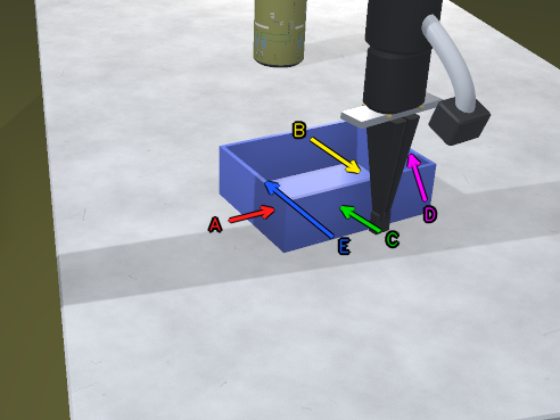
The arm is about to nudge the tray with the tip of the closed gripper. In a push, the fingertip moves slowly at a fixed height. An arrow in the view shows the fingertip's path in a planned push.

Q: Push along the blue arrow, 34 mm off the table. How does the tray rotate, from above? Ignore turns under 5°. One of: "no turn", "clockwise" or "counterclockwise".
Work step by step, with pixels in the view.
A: The push goes from (331, 236) to (267, 183).
In the view, it goes mostly left.
The center of mass is at (323, 186). Projected to the push's height, it's at (325, 168).
The push's line passes below the center of mass.
Pushing left, below the center of mass, turns it clockwise.
Answer: clockwise
